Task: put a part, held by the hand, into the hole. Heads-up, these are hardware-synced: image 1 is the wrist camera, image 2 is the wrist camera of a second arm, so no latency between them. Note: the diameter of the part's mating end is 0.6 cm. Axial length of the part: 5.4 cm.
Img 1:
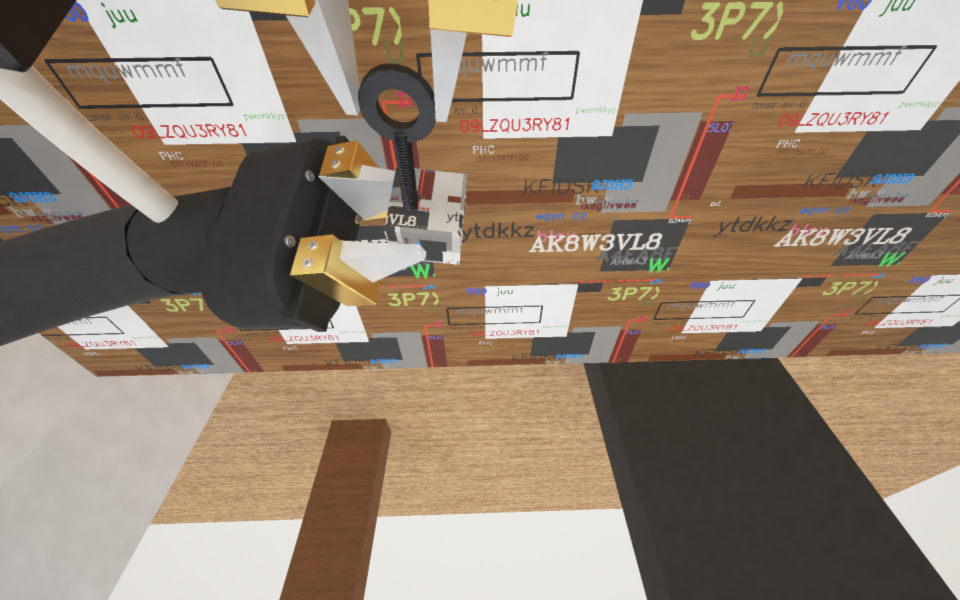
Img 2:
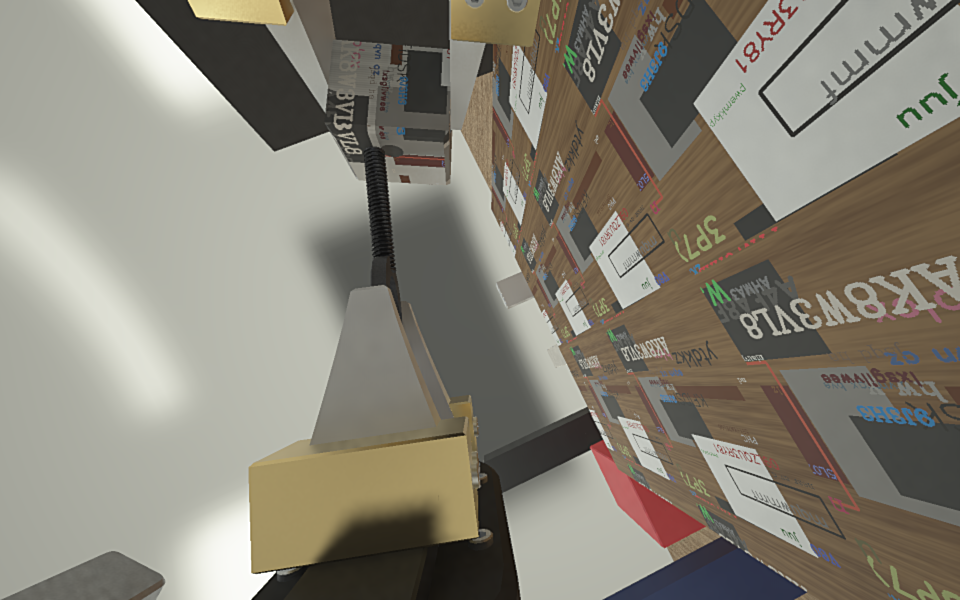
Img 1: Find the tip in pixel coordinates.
(410, 207)

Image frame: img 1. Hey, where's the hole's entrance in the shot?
(412, 197)

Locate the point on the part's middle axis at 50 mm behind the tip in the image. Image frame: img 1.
(395, 81)

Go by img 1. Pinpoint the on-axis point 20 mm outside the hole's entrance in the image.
(407, 163)

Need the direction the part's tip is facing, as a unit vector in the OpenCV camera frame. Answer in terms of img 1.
[-0.09, 0.51, 0.86]

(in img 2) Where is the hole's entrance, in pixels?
(392, 151)

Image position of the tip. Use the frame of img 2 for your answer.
(374, 151)

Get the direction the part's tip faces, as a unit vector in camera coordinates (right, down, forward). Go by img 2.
[-0.13, -0.98, 0.16]

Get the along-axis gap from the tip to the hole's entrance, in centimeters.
0.06 cm

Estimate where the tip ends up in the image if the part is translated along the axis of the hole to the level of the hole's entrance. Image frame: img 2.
(374, 150)

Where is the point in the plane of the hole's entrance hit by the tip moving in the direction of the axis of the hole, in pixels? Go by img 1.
(411, 207)

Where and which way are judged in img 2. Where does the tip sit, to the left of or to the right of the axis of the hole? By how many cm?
left, 0.48 cm

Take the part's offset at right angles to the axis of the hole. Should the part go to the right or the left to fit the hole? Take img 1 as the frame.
It should go to the right.

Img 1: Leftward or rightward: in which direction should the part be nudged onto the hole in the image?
Rightward
